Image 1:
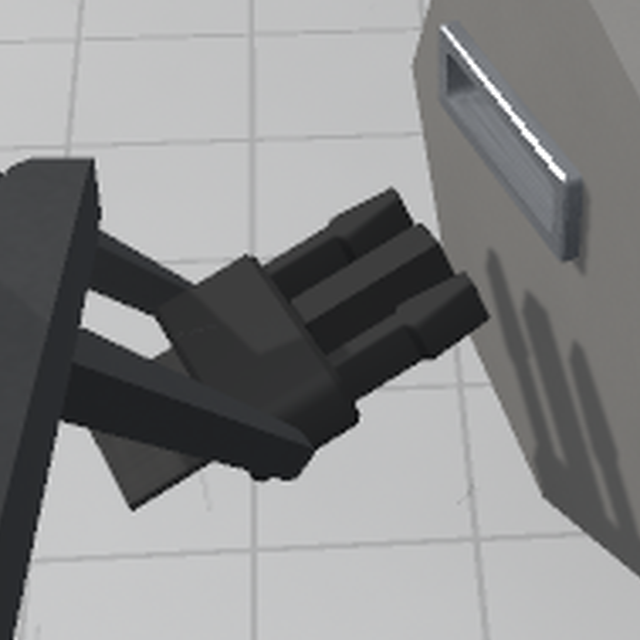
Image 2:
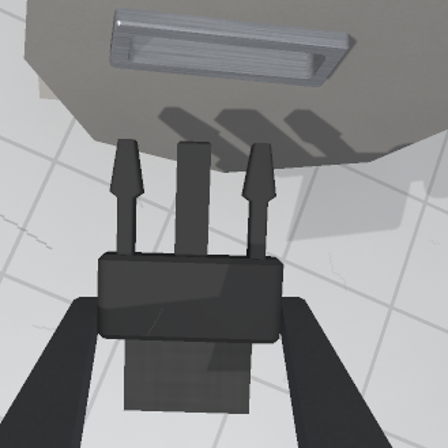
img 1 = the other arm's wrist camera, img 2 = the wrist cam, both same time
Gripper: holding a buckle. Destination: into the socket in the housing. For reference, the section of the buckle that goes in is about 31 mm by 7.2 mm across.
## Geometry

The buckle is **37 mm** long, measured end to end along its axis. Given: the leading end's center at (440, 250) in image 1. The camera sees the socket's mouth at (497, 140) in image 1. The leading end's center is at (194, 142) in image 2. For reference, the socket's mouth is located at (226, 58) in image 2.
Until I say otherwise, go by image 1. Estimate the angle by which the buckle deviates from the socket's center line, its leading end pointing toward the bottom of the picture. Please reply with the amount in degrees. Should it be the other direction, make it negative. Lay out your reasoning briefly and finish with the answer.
Leading end at (440, 250)
30 mm back along its center line: (248, 368)
If it were straight, that would be at (229, 312)
The difference has a component of 60.0 px toward the bottom of the picture
At about 7.64 px/mm, that's 60.0 / 7.64 = 7.9 mm
Its tail end leans asin(7.9 / 30) = 15° that way, so its leading end points toward the top of the picture
Answer: -15
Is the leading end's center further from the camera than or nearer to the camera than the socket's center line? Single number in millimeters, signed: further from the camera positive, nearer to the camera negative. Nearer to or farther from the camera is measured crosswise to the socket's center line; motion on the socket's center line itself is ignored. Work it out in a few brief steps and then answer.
Image 1: leading end at (440, 250), socket at (497, 140)
Image 2: leading end at (194, 142), socket at (226, 58)
Let g be the gap along the axis, d the offset away from image 1's camera, and s the offset downward in image 1
s ≈ 11.8 mm
In image 1 it looks 11.4 mm out along the axis: 0.94 g + 0.35 d - 0.01 s = 11.4
In image 2 it looks -6.0 mm across the axis (right is positive): -0.87 d + 0.49 s = -6.0
Solving: g = 7.2 mm, d = 13.5 mm
Answer: 13.5
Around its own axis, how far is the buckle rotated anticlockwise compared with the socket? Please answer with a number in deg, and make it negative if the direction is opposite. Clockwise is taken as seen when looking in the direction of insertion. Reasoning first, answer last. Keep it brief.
Across its leading end, its midline runs from (430, 231) to (450, 269)
Matched to the socket, that would run from (432, 233) to (448, 267)
So it's rolled about 10° anticlockwise
Answer: 10
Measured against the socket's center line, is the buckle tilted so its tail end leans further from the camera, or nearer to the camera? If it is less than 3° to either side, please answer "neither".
further
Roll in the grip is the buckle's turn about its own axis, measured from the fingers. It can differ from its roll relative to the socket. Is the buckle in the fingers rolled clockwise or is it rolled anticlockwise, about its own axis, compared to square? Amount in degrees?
0°
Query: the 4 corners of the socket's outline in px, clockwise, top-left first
(446, 49), (554, 187), (552, 237), (446, 98)
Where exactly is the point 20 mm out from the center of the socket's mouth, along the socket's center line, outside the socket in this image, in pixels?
(355, 180)
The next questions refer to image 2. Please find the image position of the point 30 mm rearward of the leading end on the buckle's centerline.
(189, 301)
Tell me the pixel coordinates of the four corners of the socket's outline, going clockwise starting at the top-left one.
(131, 34), (328, 55), (311, 79), (126, 61)
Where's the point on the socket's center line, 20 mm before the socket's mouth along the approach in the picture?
(226, 174)
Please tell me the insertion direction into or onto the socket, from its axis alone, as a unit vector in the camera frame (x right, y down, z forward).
[0.01, -0.99, 0.17]
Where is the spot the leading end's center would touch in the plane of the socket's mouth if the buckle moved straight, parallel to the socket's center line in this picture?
(194, 106)
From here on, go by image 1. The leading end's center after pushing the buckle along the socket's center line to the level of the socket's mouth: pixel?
(488, 236)
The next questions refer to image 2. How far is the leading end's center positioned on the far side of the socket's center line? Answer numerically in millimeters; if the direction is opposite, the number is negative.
17.1
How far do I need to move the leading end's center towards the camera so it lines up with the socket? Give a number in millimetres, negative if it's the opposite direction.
17.1
